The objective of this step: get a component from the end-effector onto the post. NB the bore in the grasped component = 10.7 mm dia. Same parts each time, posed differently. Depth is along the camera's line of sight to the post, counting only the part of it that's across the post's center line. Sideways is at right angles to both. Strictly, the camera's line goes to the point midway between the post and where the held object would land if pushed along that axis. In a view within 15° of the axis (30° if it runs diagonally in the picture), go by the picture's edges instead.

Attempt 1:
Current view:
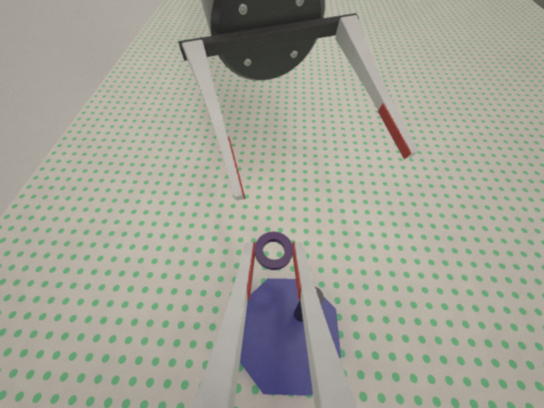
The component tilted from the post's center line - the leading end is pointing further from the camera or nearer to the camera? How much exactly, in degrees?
Nearer, 1.3°
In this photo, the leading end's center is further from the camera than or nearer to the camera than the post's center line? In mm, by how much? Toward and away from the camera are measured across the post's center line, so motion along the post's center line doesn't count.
Further, 15.7 mm
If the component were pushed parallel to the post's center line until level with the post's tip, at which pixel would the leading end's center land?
(273, 252)

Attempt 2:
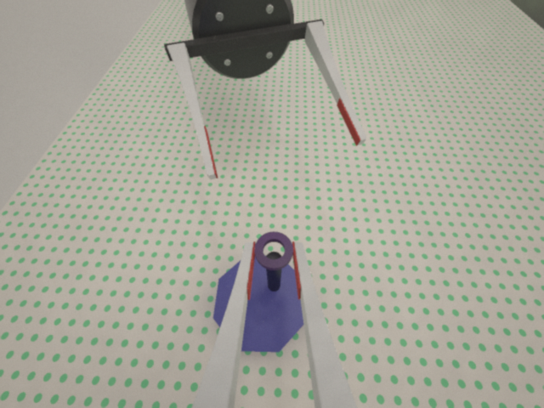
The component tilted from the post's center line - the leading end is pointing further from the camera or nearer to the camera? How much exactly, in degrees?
0.0°
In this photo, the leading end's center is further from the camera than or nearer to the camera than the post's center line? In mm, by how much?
0.0 mm
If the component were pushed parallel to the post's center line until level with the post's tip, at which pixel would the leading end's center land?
(273, 259)

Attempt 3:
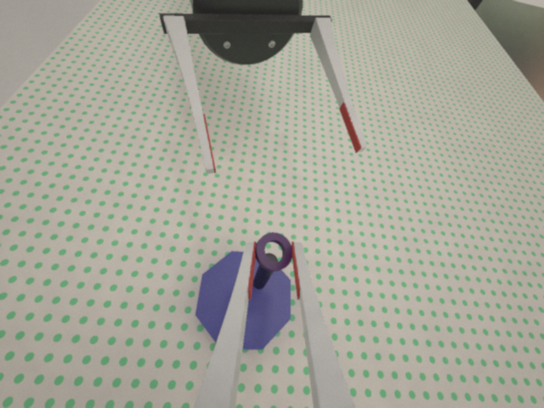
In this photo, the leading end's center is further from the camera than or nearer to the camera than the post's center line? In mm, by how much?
Further, 1.7 mm
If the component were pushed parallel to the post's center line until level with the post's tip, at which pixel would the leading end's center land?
(269, 258)

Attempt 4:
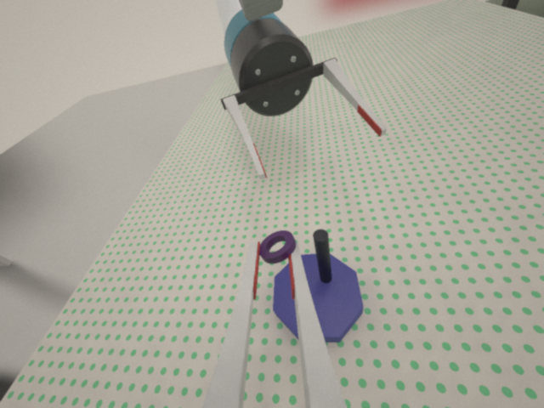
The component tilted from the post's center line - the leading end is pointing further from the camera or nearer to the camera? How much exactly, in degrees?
Nearer, 14.5°
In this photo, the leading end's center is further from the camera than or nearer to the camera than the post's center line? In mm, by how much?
Nearer, 20.5 mm
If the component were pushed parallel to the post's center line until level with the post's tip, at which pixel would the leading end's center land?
(287, 272)
